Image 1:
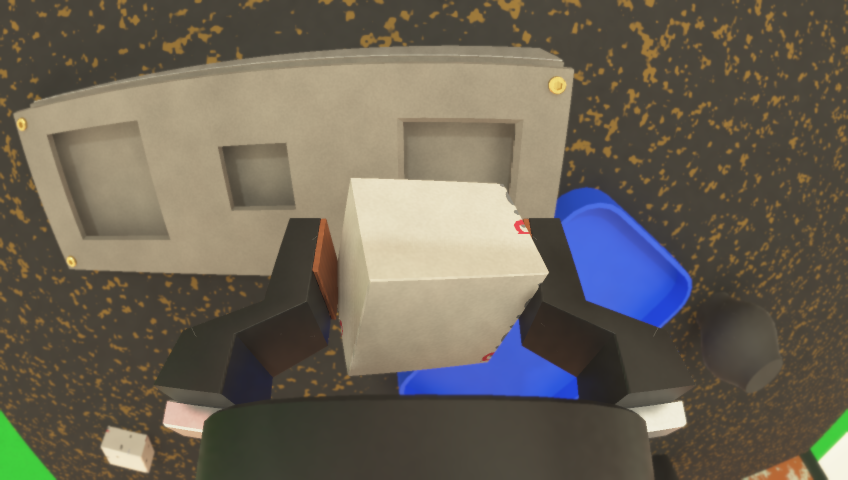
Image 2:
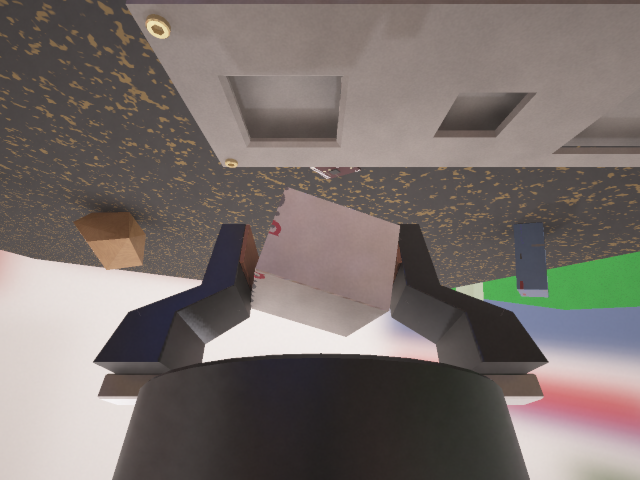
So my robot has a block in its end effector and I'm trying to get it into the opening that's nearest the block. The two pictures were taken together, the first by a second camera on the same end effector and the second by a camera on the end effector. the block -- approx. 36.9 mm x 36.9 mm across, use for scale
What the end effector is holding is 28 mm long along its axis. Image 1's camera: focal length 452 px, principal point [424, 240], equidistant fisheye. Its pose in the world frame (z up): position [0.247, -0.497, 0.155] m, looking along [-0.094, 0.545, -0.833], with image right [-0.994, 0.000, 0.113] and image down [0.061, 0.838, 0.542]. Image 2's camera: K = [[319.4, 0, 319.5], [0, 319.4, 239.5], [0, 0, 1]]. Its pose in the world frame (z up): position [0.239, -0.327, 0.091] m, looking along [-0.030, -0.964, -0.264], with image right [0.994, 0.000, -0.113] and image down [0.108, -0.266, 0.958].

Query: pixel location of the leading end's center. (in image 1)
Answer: [413, 236]
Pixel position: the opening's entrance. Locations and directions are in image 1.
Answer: [458, 175]
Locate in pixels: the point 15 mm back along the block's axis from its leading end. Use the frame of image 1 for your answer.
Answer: [427, 282]
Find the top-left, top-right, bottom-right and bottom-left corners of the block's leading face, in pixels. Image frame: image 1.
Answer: [350, 177], [502, 183], [459, 279], [334, 283]
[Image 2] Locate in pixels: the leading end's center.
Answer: [328, 233]
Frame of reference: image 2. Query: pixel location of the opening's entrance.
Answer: [289, 117]
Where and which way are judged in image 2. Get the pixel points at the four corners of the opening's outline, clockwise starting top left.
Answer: [225, 80], [342, 80], [336, 144], [250, 144]
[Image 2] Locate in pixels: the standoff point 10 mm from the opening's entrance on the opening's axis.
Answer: [288, 140]
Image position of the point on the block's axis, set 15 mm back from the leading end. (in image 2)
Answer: [318, 271]
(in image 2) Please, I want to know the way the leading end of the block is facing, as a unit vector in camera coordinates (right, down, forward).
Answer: [0.23, -0.84, 0.50]
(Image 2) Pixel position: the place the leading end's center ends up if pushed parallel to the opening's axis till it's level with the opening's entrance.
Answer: [327, 123]
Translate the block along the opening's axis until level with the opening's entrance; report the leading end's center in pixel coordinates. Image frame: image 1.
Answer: [416, 165]
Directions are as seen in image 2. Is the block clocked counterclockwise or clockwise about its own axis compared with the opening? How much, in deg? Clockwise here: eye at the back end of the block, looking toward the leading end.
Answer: 12 deg clockwise
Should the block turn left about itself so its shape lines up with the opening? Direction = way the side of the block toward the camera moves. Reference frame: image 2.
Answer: yes
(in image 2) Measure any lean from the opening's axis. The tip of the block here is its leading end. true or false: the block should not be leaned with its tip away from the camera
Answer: true
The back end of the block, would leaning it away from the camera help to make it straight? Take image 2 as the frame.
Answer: Yes
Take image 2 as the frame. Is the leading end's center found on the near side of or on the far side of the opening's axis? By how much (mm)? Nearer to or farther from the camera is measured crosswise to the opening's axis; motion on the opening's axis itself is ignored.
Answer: 3.3 mm to the far side
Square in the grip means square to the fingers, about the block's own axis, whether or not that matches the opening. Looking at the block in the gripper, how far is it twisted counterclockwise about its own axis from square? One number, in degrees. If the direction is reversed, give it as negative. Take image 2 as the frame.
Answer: -14
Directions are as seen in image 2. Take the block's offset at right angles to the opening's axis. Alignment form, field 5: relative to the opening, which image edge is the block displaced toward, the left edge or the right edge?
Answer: Right edge
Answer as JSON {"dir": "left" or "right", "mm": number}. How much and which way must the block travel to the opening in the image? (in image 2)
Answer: {"dir": "left", "mm": 14.8}
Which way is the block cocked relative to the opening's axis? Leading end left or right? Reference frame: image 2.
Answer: right
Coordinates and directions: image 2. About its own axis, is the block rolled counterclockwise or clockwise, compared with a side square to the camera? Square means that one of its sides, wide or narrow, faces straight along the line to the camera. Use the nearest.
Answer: clockwise
